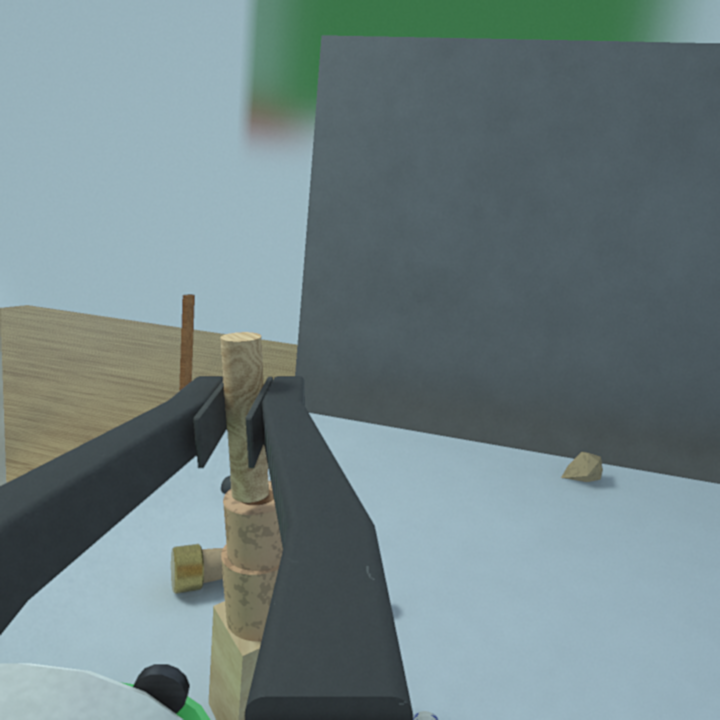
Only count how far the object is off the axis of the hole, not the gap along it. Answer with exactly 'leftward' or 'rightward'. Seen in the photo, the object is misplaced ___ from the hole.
leftward
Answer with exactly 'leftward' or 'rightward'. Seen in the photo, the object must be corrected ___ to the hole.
rightward
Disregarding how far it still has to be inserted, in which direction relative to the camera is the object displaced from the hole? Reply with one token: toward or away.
toward
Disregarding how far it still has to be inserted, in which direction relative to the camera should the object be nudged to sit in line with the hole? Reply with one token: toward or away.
away
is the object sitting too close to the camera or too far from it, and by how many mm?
too close to the camera, 10 mm
